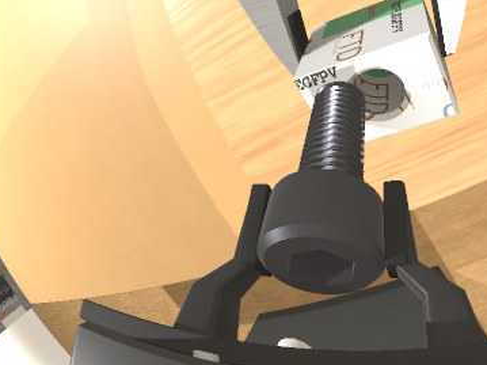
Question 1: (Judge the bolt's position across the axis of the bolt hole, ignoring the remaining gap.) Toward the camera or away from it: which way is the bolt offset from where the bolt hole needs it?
Away
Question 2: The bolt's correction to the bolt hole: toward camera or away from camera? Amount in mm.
Toward camera, 4.5 mm.
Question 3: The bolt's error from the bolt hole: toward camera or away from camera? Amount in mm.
Away from camera, 4.5 mm.
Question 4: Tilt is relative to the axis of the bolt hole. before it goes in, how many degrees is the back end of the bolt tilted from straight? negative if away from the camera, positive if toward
+3°
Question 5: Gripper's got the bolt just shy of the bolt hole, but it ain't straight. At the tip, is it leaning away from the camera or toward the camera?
Away
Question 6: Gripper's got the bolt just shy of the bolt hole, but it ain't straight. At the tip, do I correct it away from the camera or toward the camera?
Toward
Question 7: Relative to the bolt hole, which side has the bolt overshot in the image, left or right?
Left
